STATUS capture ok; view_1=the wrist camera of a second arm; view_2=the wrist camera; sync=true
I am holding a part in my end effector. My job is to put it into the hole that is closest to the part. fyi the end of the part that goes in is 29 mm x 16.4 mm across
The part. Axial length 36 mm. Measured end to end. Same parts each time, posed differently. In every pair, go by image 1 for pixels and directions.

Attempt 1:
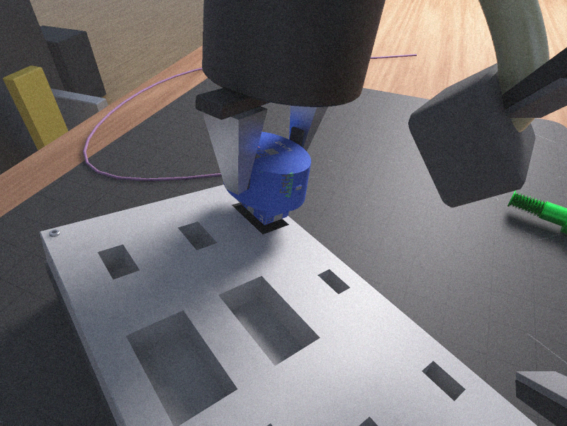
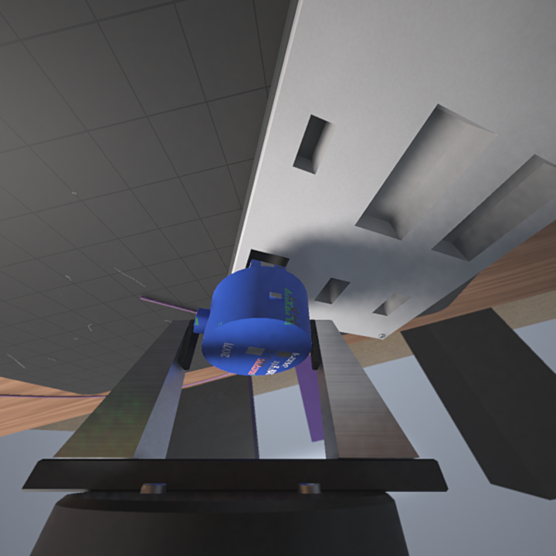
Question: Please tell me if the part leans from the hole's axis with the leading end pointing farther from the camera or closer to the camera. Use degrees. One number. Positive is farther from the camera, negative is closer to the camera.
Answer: 0

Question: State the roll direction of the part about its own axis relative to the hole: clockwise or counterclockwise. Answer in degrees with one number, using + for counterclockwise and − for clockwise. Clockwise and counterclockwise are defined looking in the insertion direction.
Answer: 0
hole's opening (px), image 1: (259, 214)
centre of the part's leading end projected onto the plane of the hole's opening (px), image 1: (260, 214)
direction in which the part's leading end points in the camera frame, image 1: [-0.14, 0.81, 0.56]
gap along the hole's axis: 4.5 mm

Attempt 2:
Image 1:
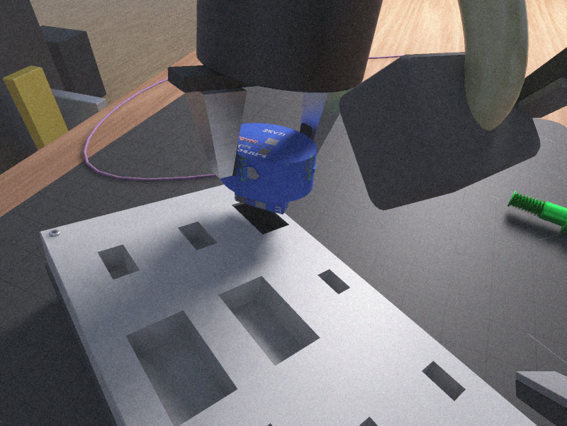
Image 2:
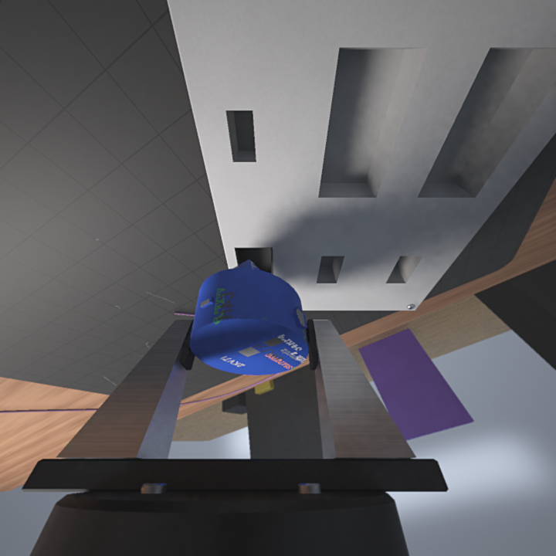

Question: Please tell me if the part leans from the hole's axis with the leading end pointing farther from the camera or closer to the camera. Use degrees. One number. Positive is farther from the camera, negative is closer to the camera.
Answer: 3

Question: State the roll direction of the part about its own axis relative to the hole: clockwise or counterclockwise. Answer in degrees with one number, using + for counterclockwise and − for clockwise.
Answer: 32
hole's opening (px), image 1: (259, 214)
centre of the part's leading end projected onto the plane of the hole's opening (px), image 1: (262, 216)
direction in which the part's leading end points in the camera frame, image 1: [-0.08, 0.79, 0.61]
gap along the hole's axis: 11.1 mm
